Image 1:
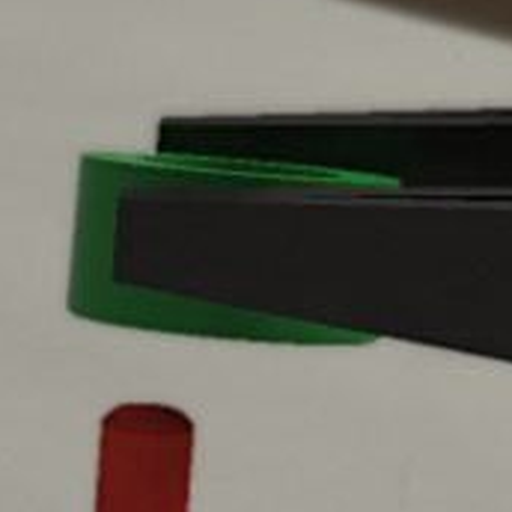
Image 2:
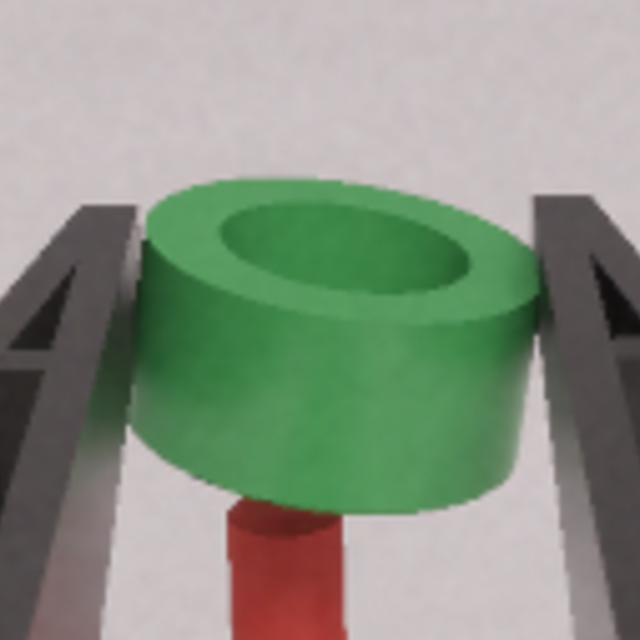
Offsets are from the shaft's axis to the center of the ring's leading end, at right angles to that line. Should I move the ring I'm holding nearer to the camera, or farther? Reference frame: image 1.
I should move it nearer.

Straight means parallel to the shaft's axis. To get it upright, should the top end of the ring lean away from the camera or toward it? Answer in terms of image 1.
toward

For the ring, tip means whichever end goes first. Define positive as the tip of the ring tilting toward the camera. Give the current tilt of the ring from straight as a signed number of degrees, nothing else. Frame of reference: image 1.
9

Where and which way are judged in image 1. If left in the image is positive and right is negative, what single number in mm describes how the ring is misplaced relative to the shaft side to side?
-4.3 mm
